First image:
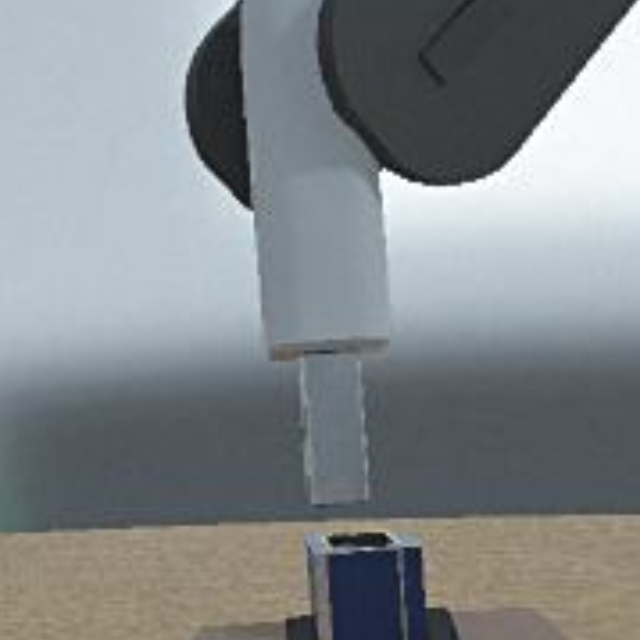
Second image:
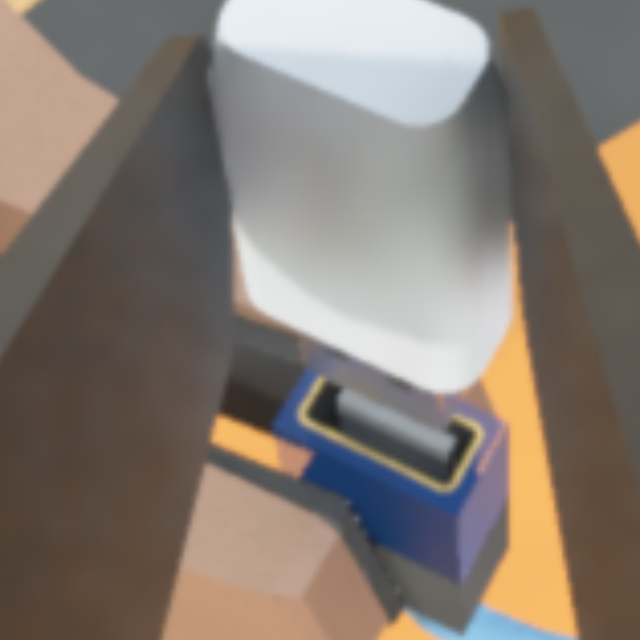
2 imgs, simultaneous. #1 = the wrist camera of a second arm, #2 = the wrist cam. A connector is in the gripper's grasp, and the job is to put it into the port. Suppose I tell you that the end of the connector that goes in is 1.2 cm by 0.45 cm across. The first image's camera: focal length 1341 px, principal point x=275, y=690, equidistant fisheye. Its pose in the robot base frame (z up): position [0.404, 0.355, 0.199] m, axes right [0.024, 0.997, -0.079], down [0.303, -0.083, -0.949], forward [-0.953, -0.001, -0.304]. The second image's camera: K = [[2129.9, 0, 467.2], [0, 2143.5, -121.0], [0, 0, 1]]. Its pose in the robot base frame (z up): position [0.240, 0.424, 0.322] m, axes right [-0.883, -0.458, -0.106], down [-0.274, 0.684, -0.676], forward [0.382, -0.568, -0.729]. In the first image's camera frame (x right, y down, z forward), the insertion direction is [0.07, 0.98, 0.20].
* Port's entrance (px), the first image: x=359, y=540
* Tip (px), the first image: x=336, y=500
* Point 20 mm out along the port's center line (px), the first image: x=342, y=299
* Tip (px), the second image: x=386, y=377
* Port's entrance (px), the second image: x=390, y=424
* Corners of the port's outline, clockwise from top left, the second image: x=334, y=361, x=480, y=431, x=448, y=489, x=301, y=417
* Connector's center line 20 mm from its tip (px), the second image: x=372, y=240
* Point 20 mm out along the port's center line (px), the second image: x=378, y=294
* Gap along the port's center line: 4 mm
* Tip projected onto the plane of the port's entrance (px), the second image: x=388, y=399
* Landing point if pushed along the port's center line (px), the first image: x=339, y=543
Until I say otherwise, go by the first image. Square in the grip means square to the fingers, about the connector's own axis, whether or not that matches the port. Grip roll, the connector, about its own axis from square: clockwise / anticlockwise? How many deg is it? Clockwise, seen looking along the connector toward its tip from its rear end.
32° clockwise
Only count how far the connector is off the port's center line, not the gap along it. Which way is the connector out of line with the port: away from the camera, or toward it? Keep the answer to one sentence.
It is out of line toward the camera.
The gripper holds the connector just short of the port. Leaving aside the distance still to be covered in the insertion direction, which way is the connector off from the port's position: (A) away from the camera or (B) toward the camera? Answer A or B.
B
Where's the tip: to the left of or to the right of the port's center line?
Left
